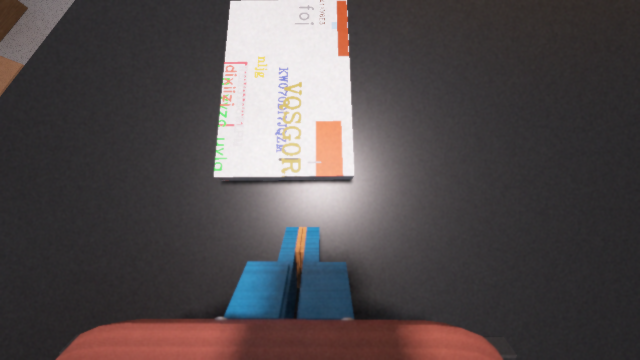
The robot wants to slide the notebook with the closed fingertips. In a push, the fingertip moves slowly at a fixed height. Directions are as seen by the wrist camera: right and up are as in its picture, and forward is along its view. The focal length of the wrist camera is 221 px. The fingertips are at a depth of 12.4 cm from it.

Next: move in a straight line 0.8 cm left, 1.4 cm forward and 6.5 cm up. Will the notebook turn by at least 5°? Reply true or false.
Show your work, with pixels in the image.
The push goes from (303, 244) to (292, 133).
In the image, it goes mostly up.
The center of mass is at (287, 85).
The push's line passes through the center of mass.
Pushing up, through the center of mass, slides it with almost no turn.
Answer: false

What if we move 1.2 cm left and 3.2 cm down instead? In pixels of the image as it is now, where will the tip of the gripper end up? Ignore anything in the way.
(282, 301)

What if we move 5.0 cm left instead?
(213, 244)
